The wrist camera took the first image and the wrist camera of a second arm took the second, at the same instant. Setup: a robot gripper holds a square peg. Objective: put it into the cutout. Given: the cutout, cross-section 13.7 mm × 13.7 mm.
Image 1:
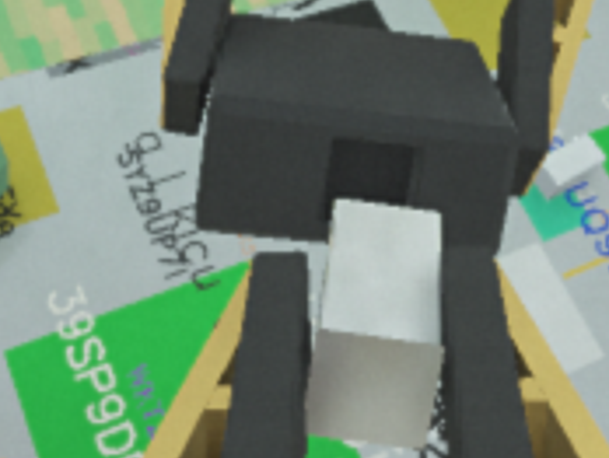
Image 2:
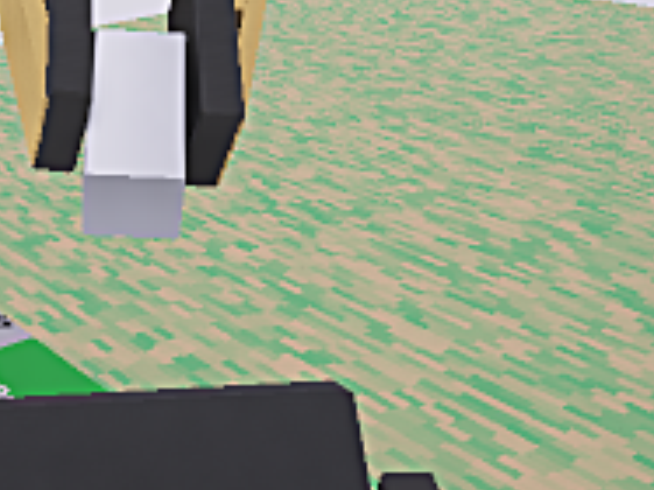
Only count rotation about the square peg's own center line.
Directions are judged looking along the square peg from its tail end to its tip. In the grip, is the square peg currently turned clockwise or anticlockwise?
clockwise
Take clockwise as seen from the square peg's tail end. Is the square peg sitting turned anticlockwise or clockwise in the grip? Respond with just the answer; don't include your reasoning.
clockwise
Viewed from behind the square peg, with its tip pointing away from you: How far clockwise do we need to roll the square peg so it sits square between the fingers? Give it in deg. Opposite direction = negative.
-9
